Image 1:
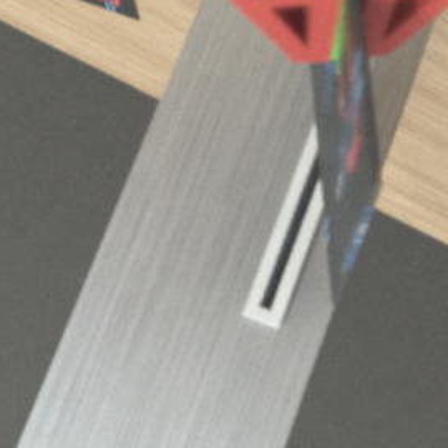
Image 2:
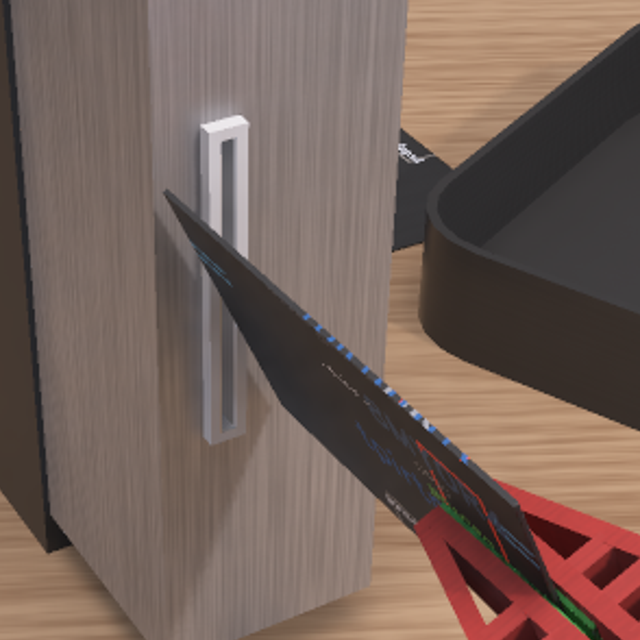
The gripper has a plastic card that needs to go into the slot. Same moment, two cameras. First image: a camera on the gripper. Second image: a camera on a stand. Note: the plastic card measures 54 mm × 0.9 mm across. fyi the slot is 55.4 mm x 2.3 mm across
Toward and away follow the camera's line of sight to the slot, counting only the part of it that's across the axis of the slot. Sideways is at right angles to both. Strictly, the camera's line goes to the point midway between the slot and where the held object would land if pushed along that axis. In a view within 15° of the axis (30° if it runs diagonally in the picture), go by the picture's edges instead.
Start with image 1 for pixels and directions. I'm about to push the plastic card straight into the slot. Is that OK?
No. Roll the plastic card 24° clockwise, as seen from its tail end. Move the plastic card 0.7 mm left and 1.6 mm toward the camera. Then push it straight in.
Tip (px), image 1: [321, 163]
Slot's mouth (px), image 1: [315, 171]
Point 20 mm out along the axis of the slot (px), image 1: [322, 140]
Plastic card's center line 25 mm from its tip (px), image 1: [326, 121]
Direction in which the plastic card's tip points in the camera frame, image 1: [0.08, 0.24, 0.97]
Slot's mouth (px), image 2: [228, 293]
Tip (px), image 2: [227, 303]
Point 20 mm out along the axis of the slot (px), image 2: [292, 356]
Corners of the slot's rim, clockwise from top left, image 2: [222, 143], [235, 140], [234, 426], [223, 430]
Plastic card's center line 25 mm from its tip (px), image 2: [312, 382]
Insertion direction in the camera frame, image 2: [-0.51, -0.54, 0.66]
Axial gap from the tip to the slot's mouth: 0.4 mm
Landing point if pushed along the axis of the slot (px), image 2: [226, 302]
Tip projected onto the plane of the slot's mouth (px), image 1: [321, 163]
